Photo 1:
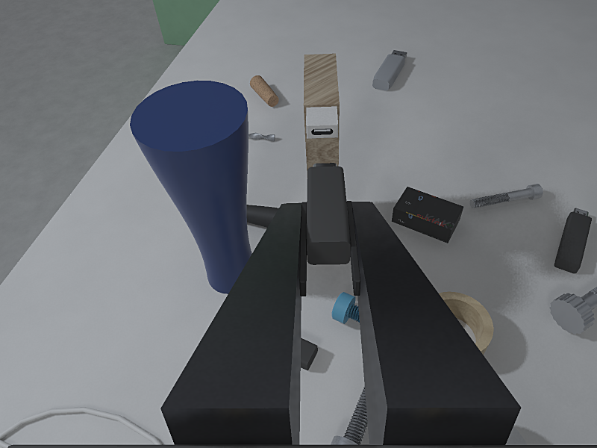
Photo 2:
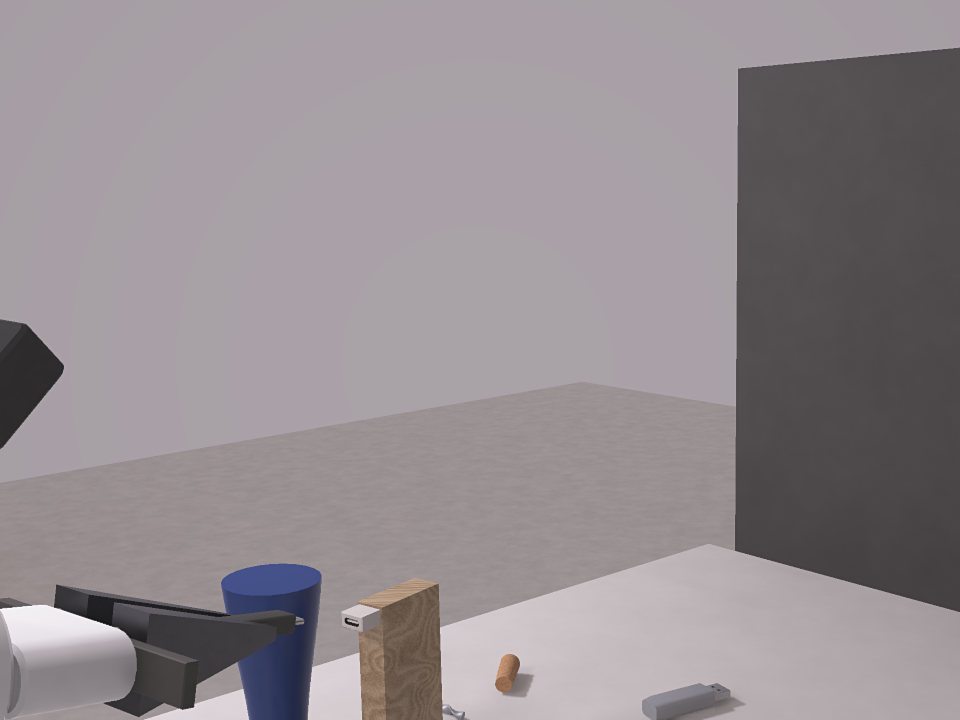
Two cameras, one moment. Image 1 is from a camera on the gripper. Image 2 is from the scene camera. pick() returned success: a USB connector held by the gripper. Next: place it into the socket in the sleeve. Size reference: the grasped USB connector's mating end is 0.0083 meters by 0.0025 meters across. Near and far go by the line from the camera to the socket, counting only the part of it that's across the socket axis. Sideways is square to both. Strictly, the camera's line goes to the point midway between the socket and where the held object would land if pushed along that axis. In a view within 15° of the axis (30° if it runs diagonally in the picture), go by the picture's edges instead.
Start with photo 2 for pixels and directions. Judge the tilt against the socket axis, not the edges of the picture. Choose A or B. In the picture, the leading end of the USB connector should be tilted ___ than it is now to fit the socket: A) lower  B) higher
B
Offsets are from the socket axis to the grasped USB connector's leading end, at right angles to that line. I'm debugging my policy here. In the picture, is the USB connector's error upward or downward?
Upward
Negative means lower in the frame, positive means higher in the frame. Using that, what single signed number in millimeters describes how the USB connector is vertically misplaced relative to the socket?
+10 mm
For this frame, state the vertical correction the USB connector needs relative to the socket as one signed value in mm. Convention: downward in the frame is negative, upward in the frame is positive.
-10 mm
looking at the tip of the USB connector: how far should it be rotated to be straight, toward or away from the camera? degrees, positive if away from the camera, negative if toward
-5°
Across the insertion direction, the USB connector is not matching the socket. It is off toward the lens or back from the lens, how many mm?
Toward the lens, 6 mm.
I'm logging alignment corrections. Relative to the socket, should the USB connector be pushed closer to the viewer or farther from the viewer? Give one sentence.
It should be pushed farther from the viewer.
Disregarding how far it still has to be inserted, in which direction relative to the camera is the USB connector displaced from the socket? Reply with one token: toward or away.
toward
